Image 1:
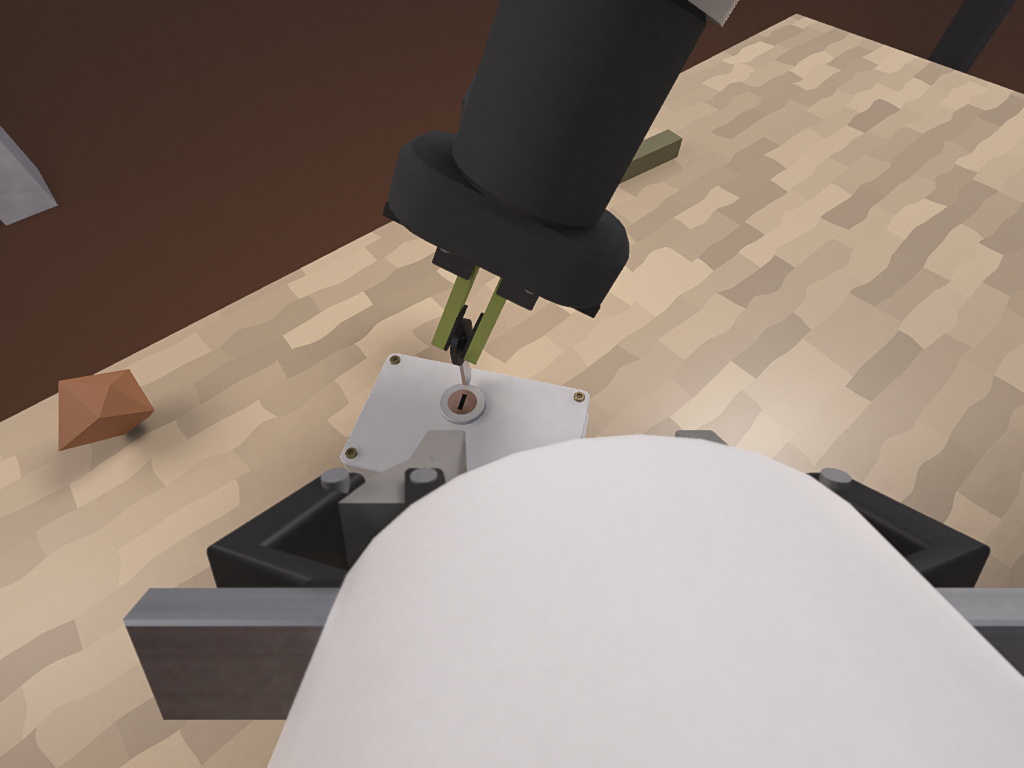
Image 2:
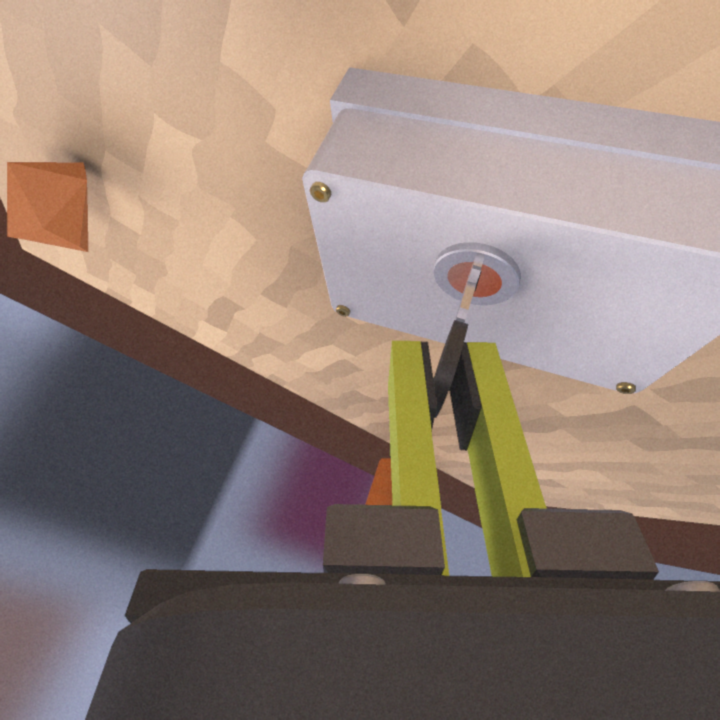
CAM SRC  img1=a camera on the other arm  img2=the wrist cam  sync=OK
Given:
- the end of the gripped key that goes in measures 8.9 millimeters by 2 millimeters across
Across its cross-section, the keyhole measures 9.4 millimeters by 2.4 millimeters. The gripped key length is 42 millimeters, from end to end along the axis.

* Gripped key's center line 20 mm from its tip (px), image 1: (464, 358)
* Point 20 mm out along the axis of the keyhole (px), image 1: (458, 379)
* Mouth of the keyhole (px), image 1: (462, 401)
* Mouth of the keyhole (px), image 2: (474, 280)
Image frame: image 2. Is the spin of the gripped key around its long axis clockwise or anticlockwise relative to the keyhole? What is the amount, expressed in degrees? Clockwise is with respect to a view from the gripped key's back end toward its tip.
Clockwise, 4 deg
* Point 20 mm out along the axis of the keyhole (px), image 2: (455, 341)
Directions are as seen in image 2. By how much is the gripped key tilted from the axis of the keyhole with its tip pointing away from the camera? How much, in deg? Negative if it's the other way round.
0
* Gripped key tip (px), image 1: (468, 381)
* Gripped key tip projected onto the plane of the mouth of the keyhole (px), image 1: (468, 383)
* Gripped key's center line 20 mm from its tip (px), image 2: (459, 322)
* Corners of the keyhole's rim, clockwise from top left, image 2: (472, 268), (481, 270), (475, 291), (467, 289)
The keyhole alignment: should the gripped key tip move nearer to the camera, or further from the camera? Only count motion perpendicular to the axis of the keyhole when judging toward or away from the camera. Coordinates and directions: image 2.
Further
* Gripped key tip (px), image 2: (479, 257)
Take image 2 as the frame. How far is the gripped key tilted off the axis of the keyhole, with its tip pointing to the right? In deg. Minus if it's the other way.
0
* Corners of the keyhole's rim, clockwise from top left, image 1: (462, 393), (467, 394), (461, 410), (457, 409)
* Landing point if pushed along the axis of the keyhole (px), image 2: (480, 252)
